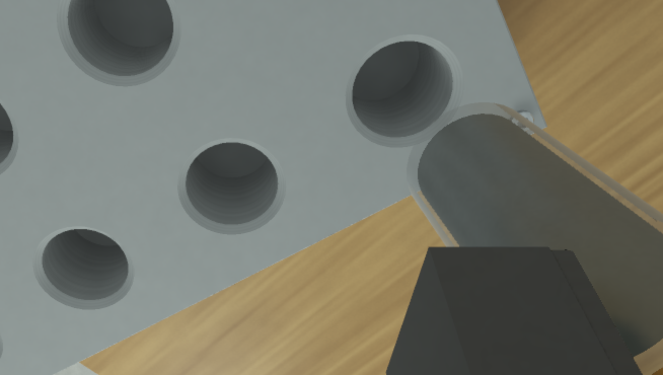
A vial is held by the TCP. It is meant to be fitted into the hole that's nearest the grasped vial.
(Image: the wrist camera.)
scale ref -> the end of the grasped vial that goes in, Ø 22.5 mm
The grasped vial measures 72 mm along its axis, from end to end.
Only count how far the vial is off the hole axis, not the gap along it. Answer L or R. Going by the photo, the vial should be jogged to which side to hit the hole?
R
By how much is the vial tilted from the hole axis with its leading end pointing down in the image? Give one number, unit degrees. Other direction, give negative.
+1
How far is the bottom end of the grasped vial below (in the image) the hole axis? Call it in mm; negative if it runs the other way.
-2.3
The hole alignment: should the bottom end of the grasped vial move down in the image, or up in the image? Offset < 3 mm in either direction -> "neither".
neither
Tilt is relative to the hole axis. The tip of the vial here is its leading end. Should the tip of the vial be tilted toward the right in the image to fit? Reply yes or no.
yes
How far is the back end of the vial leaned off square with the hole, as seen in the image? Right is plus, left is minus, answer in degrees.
2°
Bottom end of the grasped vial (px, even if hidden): [468, 162]
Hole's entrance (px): [404, 93]
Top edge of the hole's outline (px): [411, 42]
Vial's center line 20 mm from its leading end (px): [524, 218]
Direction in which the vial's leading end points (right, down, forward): [-0.03, -0.44, 0.90]
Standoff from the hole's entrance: 45.4 mm
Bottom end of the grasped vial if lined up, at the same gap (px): [471, 173]
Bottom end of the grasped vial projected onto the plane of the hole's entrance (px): [401, 84]
